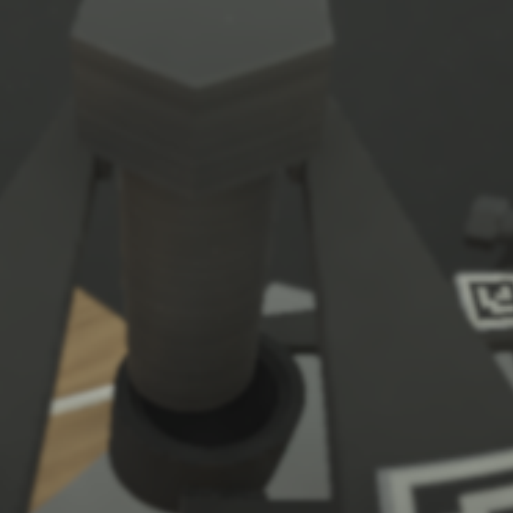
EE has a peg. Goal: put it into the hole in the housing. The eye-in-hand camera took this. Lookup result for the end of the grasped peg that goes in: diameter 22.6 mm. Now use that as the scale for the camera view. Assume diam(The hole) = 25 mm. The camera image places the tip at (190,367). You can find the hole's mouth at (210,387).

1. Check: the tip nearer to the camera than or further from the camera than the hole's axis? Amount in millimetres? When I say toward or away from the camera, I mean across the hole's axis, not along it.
further, 3.3 mm

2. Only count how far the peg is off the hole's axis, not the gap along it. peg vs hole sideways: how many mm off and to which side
4.3 mm, left

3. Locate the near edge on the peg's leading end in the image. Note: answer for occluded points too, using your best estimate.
(180,406)

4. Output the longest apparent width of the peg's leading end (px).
104 px

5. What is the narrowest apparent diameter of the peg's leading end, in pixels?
77 px

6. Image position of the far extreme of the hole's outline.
(221,337)

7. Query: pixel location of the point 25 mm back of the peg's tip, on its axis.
(194,292)

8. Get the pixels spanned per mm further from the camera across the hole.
4.3

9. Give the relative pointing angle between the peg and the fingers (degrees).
90 degrees

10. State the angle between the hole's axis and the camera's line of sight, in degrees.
31 degrees

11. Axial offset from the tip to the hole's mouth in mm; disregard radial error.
1.1 mm

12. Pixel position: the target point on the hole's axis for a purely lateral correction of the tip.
(211,384)

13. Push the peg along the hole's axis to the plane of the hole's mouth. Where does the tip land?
(190,369)

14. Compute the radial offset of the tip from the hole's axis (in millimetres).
5.5 mm
